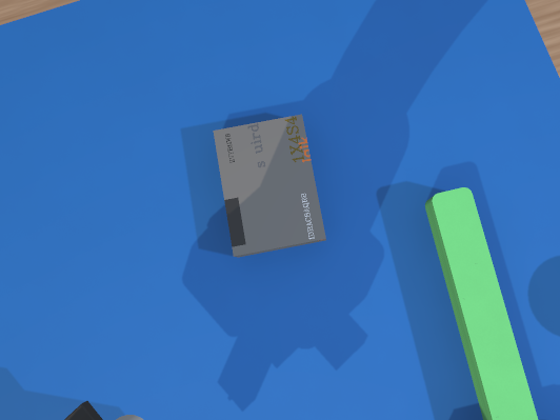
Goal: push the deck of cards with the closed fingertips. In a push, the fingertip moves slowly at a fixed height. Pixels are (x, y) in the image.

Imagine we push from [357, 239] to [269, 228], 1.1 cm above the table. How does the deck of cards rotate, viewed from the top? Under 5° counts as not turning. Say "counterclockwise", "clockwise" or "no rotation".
clockwise
